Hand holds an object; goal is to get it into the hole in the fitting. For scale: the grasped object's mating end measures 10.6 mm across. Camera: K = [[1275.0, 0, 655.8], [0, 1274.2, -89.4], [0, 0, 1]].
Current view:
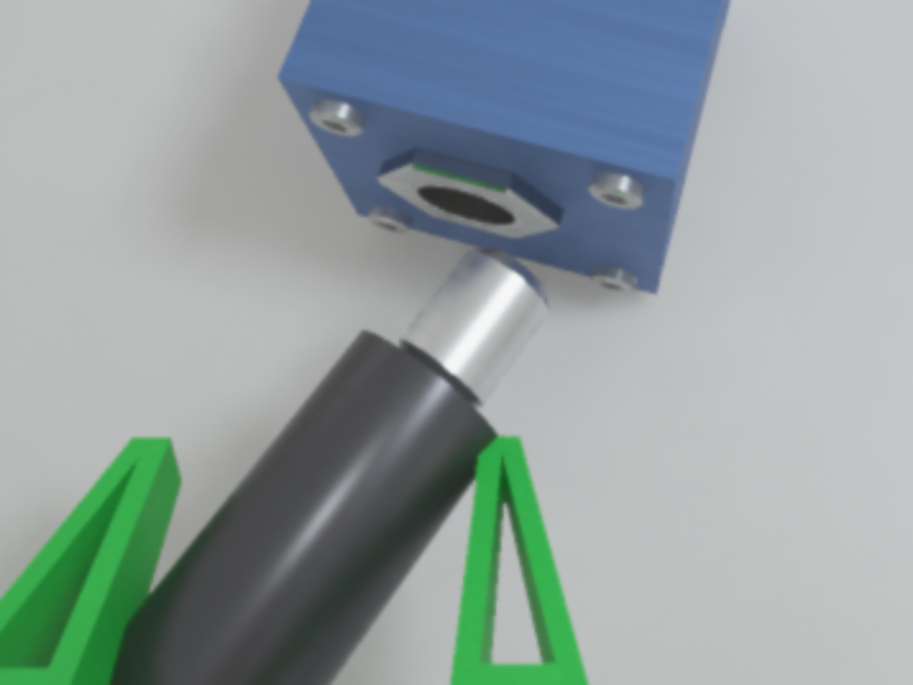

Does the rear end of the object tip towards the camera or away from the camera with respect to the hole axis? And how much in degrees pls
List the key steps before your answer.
If it were straight, the object would be seen about 78° from end-on
It's seen about 76° from end-on
Its rear end leans 78 - 76 = 2° towards the camera, so its tip points away from the camera
Answer: 2 degrees towards
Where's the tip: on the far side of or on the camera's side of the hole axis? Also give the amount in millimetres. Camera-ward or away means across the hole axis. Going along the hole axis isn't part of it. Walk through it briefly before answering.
Tip at (516, 271), hole at (466, 205)
Gap along the axis ≈ 6.2 mm
Pushed straight in, it lands at (534, 214)
Its miss has a component of 11.3 px towards the camera
Scale that way ≈ 2.4 px/mm
Offset = 11.3 / 2.4 = 4.7 mm
Answer: 4.7 mm to the camera's side
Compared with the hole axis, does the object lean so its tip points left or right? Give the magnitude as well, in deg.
20 degrees right
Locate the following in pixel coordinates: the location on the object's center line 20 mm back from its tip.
(389, 440)
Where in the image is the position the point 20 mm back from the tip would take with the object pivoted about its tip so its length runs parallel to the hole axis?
(454, 475)
